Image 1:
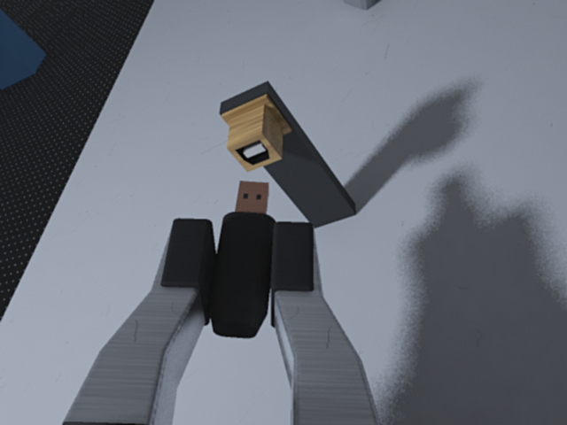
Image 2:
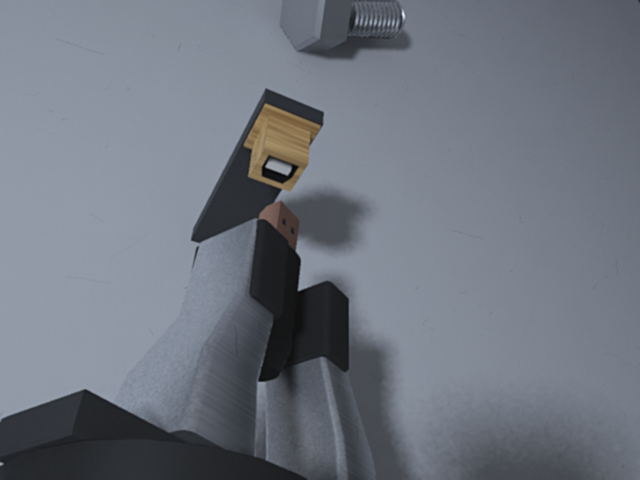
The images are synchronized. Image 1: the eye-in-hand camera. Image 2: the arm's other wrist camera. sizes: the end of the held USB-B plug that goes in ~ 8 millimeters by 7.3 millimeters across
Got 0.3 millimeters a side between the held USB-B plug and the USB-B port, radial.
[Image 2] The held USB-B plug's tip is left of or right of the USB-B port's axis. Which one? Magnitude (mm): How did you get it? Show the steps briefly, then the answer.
Tip at [278, 214], USB-B port at [278, 170]
Gap along the axis ≈ 15.2 mm
Pushed straight in, it lands at [282, 172]
Its miss has a component of 4.6 px right
Scale that way ≈ 3.83 px/mm
Offset = 4.6 / 3.83 = 1.2 mm
Final answer: 1.2 mm right
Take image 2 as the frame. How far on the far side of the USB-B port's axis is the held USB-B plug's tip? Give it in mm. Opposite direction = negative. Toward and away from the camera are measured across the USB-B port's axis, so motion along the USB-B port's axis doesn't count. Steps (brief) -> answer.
Image 2: tip at [278, 214], USB-B port at [278, 170]
Image 1: tip at [254, 189], USB-B port at [254, 153]
Let g be the gap along the axis, d the offset away from image 2's camera, and s the offset to the right in image 2
s ≈ 1.2 mm
In image 2 it looks 10.8 mm out along the axis: 0.69 g + 0.72 d = 10.8
In image 1 it looks 1.0 mm across the axis (right is positive): 0.82 d + 0.57 s = 1.0
Solving: g = 15.3 mm, d = 0.4 mm
Final answer: 0.4
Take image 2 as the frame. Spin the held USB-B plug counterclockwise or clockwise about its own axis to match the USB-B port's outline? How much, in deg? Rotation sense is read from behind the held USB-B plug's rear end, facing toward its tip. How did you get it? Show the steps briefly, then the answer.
Across its tip, its midline runs from [266, 219] to [290, 209]
Matched to the USB-B port, that would run from [272, 223] to [284, 205]
So it's rolled about 31° clockwise
Final answer: 31° counterclockwise
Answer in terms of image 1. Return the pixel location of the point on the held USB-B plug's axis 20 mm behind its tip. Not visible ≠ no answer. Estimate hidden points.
[246, 247]
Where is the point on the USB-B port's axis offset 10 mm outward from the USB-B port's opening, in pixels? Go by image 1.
[252, 177]
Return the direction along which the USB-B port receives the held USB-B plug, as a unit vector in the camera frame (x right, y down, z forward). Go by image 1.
[0.03, -0.76, 0.65]
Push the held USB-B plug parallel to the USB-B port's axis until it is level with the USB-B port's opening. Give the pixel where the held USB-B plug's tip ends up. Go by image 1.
[257, 152]
